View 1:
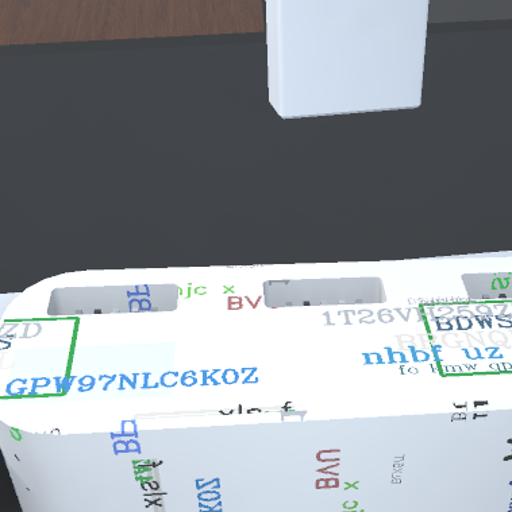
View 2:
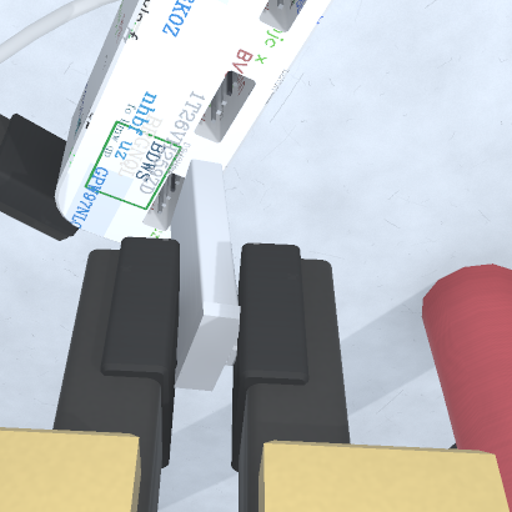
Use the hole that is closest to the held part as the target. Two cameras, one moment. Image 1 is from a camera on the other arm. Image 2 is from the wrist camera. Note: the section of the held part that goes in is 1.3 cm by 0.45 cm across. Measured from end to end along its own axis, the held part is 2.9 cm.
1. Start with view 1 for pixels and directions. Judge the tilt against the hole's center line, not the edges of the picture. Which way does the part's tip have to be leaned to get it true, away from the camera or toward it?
Away
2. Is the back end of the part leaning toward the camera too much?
No
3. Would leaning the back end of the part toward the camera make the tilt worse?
No
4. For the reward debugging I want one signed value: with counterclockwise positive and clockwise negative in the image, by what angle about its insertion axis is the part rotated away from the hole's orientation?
11°
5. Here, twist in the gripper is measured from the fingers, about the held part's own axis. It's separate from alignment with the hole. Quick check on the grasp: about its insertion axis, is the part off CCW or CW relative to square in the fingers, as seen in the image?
CW
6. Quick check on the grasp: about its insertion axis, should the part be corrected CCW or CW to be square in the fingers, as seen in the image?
CCW
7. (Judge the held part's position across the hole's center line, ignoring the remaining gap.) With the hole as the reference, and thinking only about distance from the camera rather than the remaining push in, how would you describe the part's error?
Closer to the camera than the target
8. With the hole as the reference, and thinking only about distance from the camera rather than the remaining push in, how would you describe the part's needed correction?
Further from the camera
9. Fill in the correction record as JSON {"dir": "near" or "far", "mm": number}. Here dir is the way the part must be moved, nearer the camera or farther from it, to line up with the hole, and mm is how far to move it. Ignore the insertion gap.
{"dir": "far", "mm": 4.2}
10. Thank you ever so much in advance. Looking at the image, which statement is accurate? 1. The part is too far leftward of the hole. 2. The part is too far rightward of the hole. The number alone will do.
2
